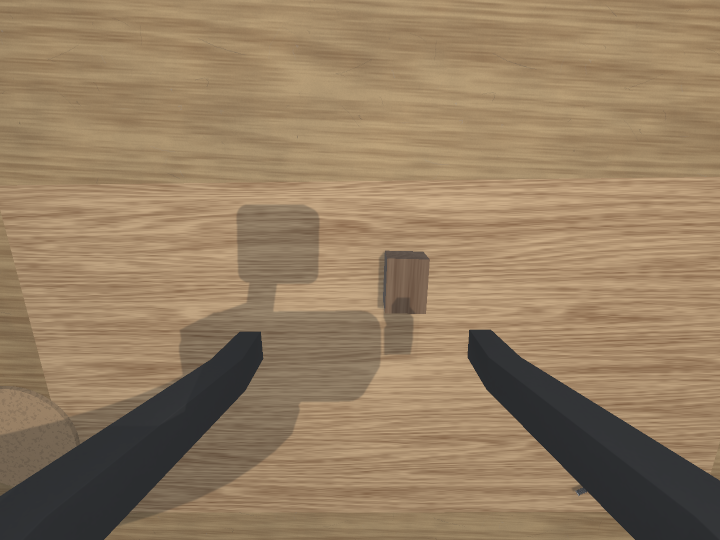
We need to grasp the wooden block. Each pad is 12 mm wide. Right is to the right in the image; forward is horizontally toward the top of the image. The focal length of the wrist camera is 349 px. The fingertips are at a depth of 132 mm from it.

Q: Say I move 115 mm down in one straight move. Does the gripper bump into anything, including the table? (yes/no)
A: yes

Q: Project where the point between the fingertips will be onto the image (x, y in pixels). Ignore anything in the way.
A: (364, 269)

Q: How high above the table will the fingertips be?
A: 22 mm

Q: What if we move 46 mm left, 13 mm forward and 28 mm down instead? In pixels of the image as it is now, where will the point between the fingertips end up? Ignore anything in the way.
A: (262, 288)

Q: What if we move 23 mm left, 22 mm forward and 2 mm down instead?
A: (301, 287)

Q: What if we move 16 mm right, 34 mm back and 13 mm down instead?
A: (399, 401)

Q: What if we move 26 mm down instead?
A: (364, 318)

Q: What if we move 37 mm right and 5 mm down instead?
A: (460, 339)

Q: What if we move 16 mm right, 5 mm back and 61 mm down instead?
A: (392, 302)

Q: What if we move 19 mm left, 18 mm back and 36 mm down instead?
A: (324, 344)
